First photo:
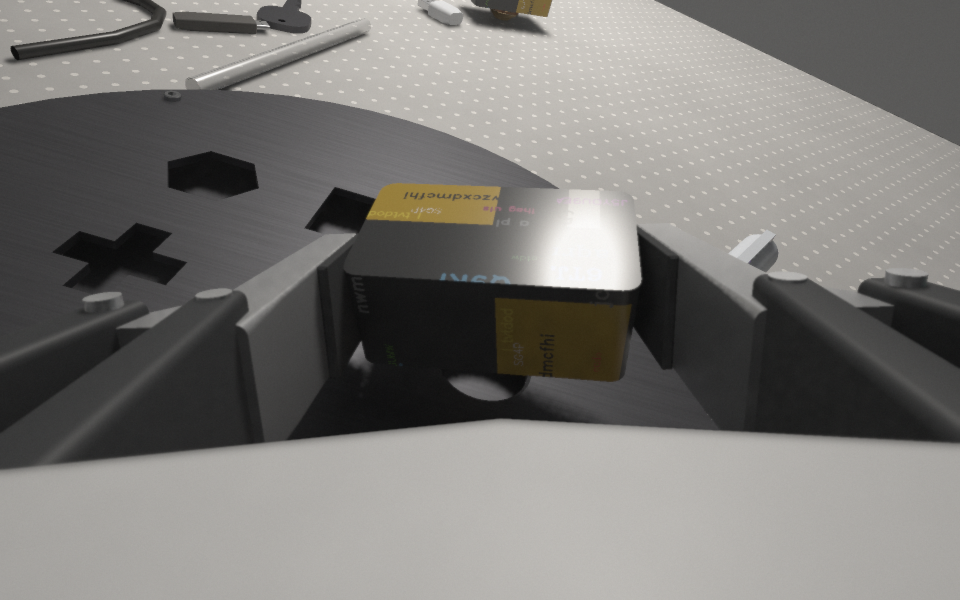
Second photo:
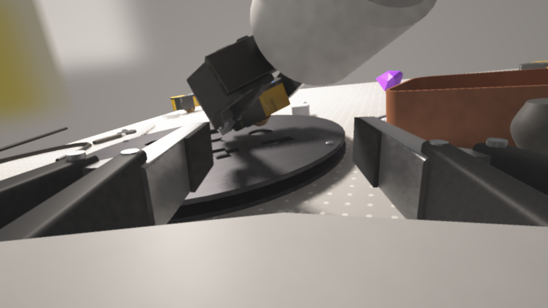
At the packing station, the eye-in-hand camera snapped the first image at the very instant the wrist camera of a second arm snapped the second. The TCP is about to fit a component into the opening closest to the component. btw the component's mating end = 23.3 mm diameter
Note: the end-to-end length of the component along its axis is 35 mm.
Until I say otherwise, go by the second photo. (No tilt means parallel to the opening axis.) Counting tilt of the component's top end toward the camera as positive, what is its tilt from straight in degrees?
8°

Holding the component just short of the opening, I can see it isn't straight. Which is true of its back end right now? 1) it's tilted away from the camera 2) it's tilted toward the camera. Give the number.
2

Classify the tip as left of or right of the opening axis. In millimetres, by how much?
2 mm right

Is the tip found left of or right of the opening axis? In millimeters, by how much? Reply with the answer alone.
2 mm right

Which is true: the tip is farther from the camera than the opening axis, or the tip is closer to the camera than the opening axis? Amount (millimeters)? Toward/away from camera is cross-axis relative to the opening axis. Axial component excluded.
0 mm

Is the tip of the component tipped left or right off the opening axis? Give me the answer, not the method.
Right

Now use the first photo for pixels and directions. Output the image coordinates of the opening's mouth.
[484, 362]

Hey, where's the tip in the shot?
[499, 347]

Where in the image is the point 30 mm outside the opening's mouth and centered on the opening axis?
[515, 273]

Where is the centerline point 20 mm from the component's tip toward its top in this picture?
[497, 285]

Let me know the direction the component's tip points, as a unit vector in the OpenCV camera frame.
[0.04, 0.75, 0.66]

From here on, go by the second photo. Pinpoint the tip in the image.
[262, 123]

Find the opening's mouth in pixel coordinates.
[260, 131]

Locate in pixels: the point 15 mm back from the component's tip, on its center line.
[256, 109]

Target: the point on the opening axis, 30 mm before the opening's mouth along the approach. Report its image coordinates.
[256, 101]

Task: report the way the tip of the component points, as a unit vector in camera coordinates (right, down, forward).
[0.35, 0.84, 0.41]

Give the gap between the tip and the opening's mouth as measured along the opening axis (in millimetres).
7

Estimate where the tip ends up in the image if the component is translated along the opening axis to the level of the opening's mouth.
[263, 131]

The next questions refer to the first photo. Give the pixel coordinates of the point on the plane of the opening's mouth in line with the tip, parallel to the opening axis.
[492, 367]

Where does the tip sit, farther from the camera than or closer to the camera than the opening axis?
Closer

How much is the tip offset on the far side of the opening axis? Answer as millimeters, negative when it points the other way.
-1
